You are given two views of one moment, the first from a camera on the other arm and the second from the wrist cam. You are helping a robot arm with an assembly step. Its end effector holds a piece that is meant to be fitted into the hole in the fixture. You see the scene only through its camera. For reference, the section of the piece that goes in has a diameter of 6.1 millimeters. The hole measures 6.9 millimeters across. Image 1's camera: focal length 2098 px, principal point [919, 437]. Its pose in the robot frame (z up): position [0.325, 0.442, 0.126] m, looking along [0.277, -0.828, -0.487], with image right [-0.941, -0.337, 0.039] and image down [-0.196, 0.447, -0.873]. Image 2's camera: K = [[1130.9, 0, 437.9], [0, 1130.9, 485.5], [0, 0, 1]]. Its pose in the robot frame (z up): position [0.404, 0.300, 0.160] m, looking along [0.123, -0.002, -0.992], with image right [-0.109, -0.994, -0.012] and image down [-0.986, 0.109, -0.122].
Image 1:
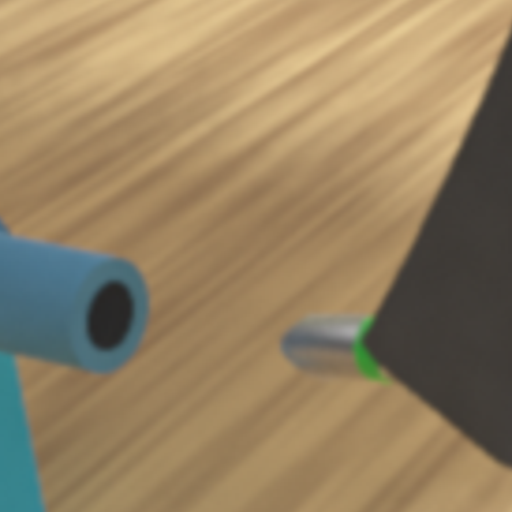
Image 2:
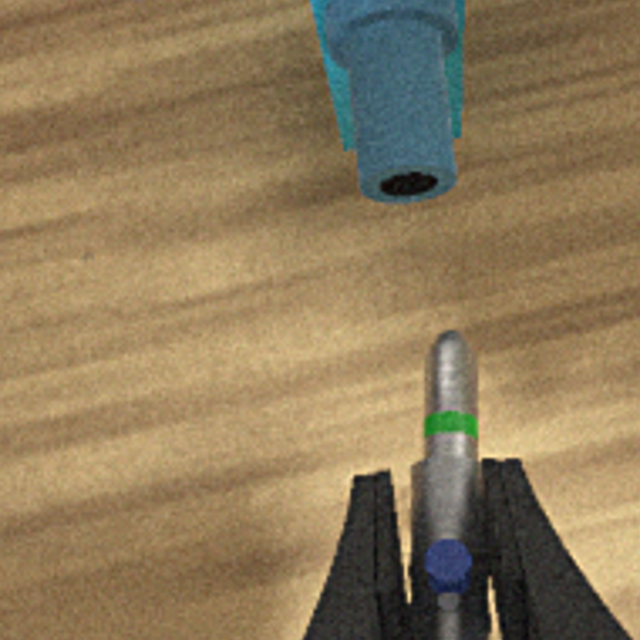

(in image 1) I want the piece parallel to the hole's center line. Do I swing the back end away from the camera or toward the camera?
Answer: Away

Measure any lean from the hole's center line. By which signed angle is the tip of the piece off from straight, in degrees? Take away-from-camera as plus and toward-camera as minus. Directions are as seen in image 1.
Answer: +12°

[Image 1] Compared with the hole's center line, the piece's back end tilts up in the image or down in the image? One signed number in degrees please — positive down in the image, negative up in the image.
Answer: -7

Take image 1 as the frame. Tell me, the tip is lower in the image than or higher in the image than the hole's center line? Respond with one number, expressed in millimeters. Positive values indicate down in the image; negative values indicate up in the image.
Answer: -1.0

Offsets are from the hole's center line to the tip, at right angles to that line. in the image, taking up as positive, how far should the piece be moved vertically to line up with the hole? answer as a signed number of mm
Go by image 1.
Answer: -1.0 mm

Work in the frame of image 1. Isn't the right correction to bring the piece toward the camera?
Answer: Yes

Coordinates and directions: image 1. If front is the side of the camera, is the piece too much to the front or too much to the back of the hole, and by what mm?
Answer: Too much to the back, 2.7 mm.
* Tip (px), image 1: [292, 344]
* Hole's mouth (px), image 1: [110, 316]
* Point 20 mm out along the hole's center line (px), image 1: [292, 355]
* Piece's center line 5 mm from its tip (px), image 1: [332, 346]
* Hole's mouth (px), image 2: [408, 184]
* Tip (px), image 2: [450, 336]
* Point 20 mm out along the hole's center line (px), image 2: [427, 355]
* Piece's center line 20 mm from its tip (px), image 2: [449, 505]
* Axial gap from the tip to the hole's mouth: 18.0 mm
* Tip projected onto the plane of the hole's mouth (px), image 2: [433, 184]
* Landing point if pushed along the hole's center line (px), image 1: [130, 309]

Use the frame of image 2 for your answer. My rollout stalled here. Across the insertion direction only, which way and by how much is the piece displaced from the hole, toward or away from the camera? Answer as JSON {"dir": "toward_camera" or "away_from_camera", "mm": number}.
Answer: {"dir": "away_from_camera", "mm": 0.6}

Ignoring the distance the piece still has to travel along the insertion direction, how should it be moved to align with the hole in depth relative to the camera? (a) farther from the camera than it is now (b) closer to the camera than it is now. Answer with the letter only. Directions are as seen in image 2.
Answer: b
